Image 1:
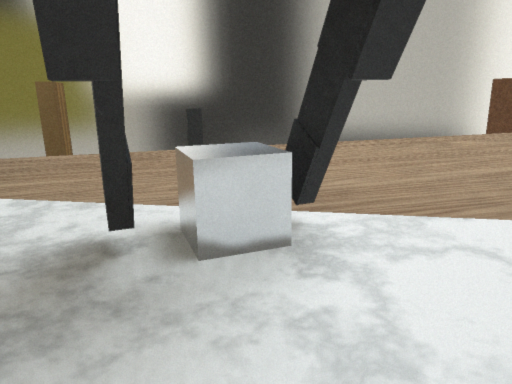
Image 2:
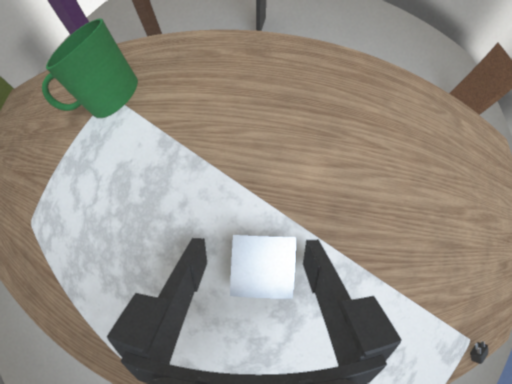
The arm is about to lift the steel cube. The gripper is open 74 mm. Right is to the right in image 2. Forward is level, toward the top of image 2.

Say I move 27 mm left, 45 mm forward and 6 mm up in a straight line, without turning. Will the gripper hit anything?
Yes
